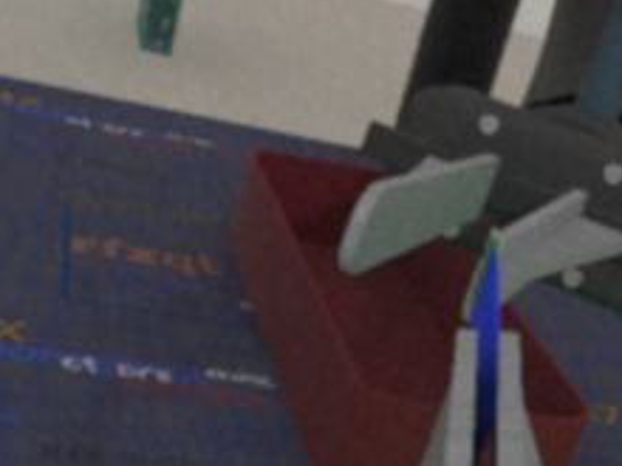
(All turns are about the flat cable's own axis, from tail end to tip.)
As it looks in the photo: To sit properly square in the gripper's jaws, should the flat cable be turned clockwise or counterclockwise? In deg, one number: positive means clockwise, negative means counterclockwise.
-13
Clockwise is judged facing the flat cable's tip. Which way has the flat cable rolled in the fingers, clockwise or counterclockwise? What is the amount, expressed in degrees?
13° counterclockwise
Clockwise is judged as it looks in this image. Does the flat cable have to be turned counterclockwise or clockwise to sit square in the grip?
counterclockwise
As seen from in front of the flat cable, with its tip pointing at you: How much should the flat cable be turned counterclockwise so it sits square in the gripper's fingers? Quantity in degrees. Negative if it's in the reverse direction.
-13
